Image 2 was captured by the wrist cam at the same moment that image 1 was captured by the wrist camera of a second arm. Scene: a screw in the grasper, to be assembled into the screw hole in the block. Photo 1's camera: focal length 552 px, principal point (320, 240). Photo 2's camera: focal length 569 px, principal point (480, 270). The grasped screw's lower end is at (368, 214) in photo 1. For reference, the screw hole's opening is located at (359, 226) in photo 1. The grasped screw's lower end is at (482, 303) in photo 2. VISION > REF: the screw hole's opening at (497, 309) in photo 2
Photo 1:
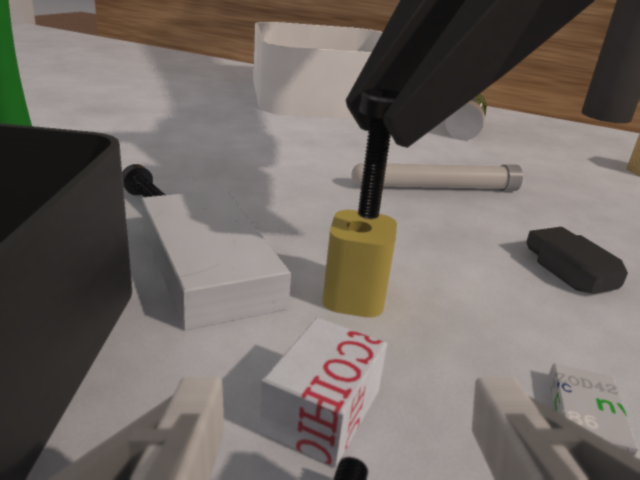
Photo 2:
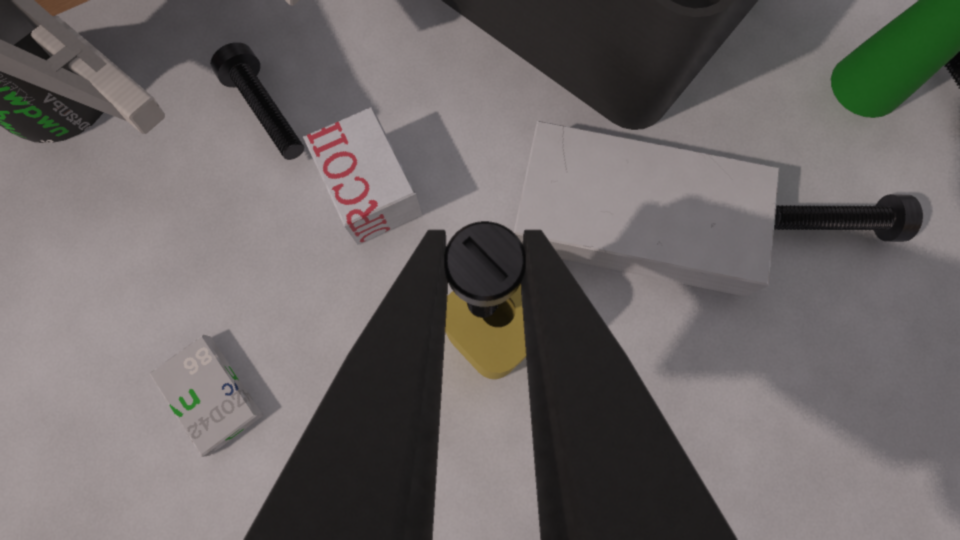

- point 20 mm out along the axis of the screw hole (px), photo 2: (500, 295)
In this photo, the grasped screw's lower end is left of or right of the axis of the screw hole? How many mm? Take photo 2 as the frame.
left, 4 mm
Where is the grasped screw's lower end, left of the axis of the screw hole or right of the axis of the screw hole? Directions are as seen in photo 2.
left
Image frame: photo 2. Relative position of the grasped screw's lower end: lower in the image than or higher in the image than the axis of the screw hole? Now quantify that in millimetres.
higher, 1 mm
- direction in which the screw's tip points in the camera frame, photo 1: [-0.08, 0.88, 0.47]
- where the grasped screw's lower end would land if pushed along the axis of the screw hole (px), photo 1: (365, 231)
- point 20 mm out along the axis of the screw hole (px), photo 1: (366, 175)
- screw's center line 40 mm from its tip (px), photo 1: (383, 103)
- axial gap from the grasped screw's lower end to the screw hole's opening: 7 mm
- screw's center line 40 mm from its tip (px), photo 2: (484, 263)
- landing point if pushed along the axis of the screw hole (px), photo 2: (482, 307)
